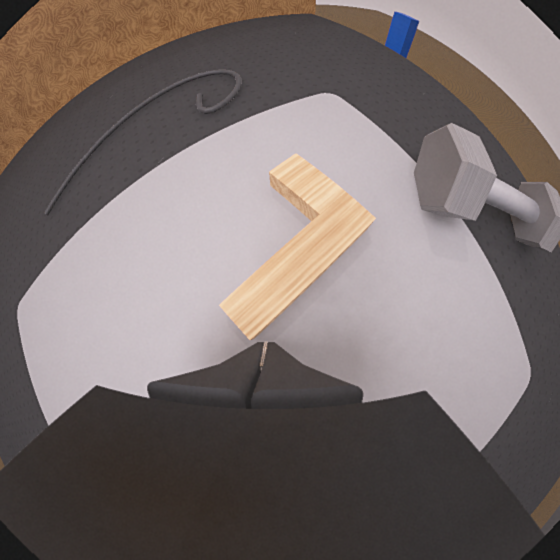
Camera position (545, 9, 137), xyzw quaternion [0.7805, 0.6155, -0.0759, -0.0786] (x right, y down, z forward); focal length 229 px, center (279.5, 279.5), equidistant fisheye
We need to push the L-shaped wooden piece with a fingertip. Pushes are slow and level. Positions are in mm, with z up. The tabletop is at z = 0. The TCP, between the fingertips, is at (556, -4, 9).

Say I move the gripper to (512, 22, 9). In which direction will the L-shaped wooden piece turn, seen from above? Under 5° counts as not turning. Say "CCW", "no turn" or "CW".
CW

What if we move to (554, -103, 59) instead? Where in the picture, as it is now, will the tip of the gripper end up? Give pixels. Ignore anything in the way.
(69, 383)

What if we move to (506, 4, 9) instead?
(260, 267)

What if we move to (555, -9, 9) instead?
(257, 355)

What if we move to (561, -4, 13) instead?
(268, 365)

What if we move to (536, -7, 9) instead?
(252, 322)
